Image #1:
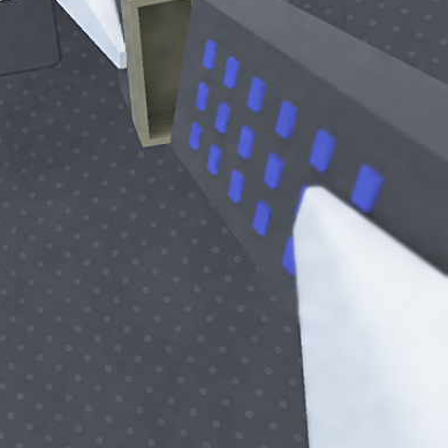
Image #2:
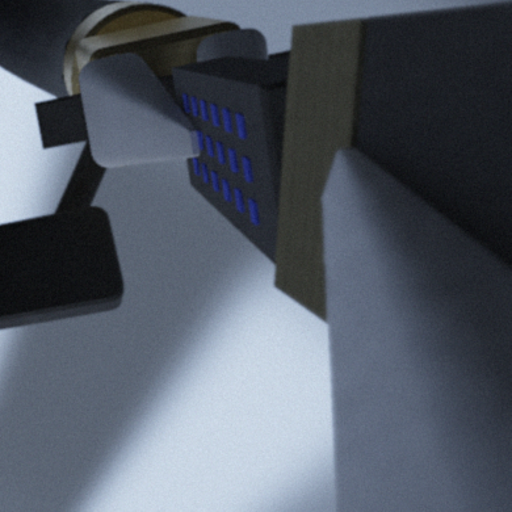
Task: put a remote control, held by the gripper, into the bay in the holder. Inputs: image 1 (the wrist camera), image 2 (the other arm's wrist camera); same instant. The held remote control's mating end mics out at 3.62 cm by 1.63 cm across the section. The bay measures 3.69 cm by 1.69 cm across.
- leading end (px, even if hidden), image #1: [214, 71]
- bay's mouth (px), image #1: [176, 70]
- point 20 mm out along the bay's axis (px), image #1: [192, 96]
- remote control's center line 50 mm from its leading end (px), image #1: [315, 162]
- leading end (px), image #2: [319, 175]
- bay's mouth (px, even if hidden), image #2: [349, 159]
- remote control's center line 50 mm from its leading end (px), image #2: [248, 140]
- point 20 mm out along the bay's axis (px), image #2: [295, 146]
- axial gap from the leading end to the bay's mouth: 20 mm
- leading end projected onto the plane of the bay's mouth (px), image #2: [379, 193]
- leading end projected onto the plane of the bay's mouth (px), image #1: [195, 47]
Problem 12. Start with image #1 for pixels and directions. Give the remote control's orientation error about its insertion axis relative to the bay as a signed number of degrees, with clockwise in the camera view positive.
12°
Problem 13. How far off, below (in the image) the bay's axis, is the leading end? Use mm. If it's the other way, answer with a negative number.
-6
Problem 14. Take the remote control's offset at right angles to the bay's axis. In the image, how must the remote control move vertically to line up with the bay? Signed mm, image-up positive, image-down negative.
-6 mm
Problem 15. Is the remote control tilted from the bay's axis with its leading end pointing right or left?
left
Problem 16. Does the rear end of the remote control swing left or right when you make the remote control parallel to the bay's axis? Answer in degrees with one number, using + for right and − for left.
-6
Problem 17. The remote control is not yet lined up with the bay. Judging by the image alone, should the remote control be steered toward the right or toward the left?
Toward the left
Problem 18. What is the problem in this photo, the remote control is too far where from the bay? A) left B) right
B
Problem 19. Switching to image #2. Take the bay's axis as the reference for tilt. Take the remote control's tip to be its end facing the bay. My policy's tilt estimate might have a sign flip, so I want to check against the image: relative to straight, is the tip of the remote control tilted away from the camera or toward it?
The tip is tilted toward the camera.
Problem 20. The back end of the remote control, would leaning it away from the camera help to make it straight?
No
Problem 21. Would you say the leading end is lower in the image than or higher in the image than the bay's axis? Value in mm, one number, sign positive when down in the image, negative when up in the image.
+4
